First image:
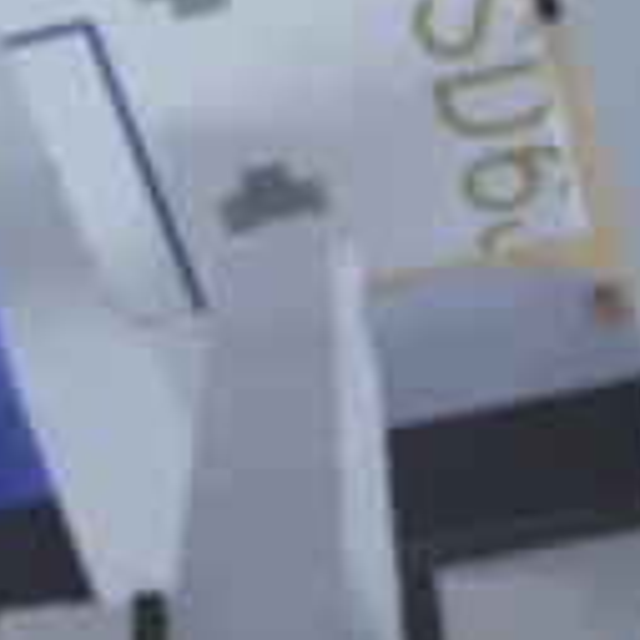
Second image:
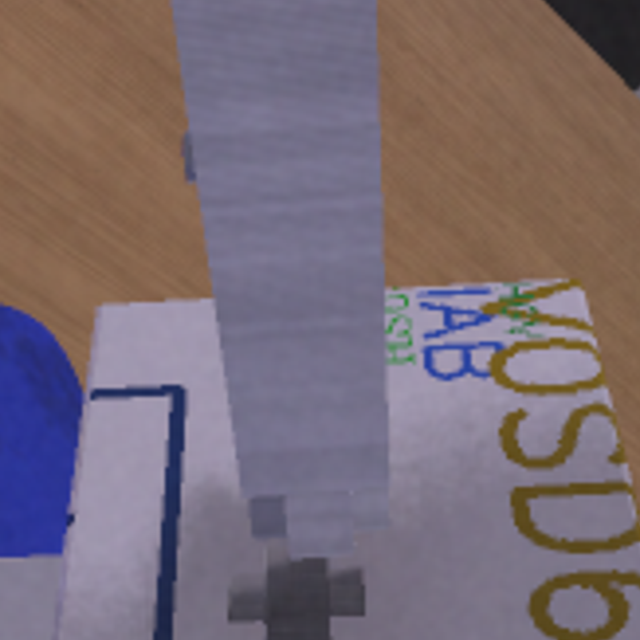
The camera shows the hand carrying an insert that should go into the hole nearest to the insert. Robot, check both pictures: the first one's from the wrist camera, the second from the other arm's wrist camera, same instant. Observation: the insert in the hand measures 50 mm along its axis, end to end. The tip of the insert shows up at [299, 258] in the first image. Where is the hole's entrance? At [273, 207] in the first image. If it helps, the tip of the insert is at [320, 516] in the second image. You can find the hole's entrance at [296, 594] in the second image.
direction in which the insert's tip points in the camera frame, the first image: [0.02, -0.49, 0.87]
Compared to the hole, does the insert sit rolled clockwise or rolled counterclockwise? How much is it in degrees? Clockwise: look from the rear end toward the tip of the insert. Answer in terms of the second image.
counterclockwise, 0.6 degrees
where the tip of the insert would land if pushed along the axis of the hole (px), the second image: [325, 592]
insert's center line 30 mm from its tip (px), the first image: [295, 551]
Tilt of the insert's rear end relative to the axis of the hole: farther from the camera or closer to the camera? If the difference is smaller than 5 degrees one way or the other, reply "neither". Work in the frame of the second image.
farther
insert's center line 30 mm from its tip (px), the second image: [282, 53]
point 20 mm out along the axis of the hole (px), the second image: [276, 335]
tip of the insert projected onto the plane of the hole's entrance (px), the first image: [296, 201]
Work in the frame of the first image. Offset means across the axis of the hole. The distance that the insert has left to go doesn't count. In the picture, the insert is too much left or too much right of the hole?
Too much right
